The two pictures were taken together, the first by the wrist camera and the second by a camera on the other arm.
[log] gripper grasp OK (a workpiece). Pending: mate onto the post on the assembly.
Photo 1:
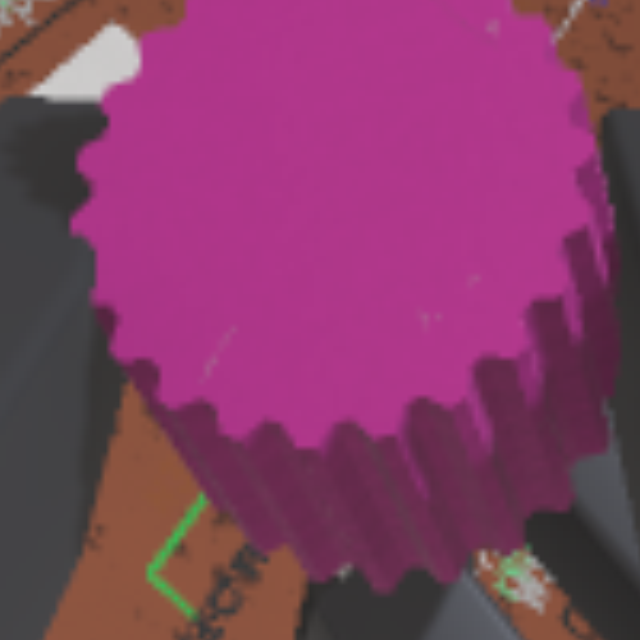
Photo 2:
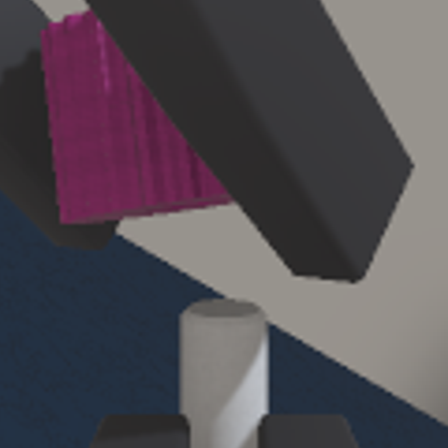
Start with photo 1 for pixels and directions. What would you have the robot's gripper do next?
Tilt the workpiece's tail end 14.6° to the right, pivoting on its leading end. Shift the workpiece 3.1 mm to the right and 2.1 mm further from the camera. Then guide it straight on.
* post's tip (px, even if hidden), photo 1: (443, 372)
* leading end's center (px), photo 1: (397, 333)
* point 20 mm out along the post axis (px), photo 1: (477, 241)
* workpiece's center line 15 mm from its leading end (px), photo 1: (346, 210)
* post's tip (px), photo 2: (223, 308)
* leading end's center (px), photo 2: (189, 205)
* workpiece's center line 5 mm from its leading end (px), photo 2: (182, 156)
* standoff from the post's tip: 10.1 mm
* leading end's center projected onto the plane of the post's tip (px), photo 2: (189, 304)
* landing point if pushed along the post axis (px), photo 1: (384, 394)
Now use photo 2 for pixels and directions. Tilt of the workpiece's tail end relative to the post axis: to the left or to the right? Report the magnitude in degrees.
left, 8.1°
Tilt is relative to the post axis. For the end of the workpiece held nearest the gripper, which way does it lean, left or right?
left
